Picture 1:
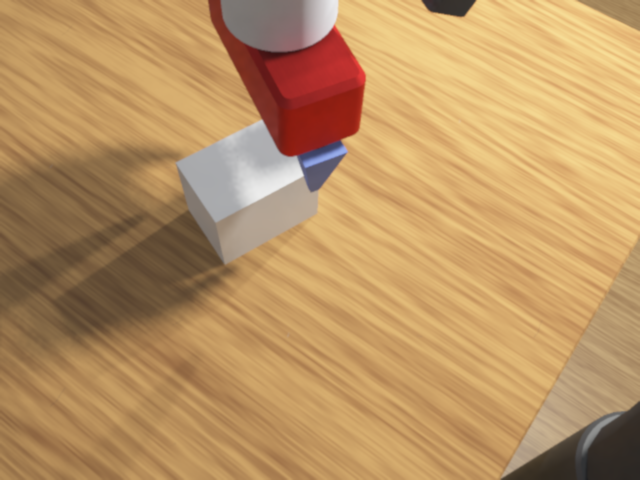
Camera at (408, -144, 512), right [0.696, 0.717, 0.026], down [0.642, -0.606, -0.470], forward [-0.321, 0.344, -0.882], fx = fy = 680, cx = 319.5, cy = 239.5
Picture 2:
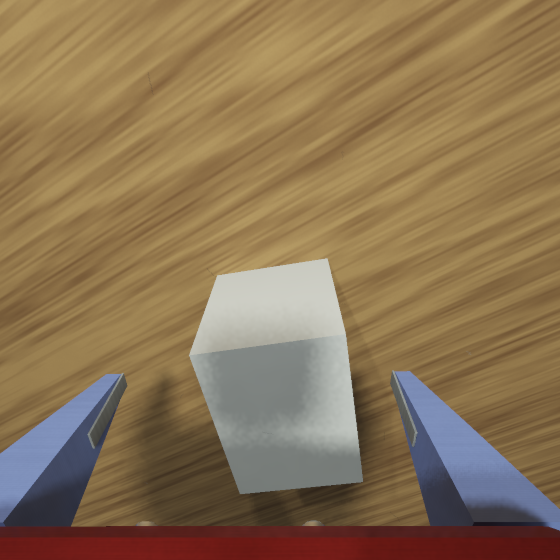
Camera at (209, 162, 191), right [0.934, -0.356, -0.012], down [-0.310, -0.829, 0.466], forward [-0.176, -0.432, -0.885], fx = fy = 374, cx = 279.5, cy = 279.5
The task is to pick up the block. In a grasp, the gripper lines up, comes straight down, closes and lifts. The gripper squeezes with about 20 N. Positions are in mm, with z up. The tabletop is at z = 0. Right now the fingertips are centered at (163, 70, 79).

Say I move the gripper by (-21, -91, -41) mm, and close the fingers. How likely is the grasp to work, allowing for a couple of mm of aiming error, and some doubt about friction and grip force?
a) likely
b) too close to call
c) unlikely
c

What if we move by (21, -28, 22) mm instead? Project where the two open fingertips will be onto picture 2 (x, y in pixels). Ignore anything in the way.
(194, 460) and (482, 459)

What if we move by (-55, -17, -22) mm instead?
(65, 400) and (275, 399)

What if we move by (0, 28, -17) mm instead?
(103, 299) and (363, 295)

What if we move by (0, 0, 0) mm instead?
(125, 379) and (391, 377)
